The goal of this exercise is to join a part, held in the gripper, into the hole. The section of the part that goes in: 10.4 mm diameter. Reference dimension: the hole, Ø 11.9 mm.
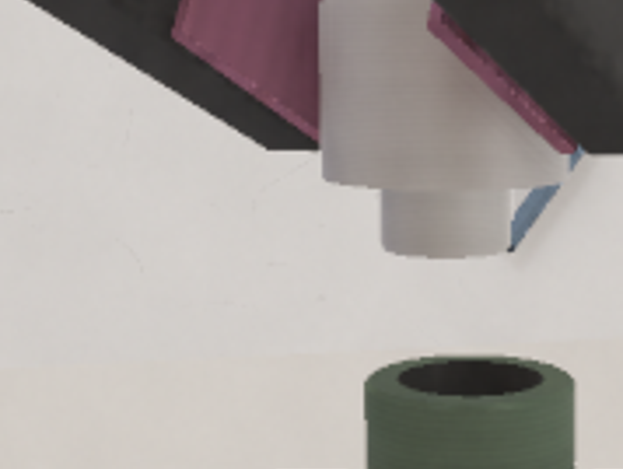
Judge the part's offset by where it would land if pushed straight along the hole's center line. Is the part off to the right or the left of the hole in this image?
The left
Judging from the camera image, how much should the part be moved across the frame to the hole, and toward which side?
2.0 mm toward the right
